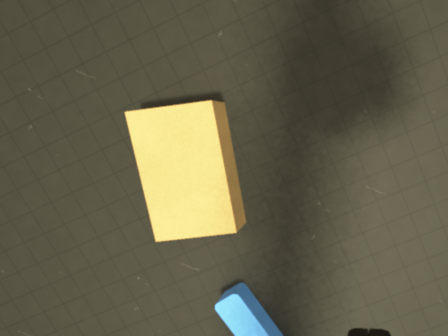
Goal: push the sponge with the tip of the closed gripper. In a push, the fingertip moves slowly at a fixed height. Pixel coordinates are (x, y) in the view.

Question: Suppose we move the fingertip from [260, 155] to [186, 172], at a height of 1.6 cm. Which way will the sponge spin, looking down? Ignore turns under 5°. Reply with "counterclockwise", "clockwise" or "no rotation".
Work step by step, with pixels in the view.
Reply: In the view, it goes mostly left.
The center of mass is at [190, 171].
The push's line passes through the center of mass.
Pushing left, through the center of mass, slides it with almost no turn.
Answer: no rotation
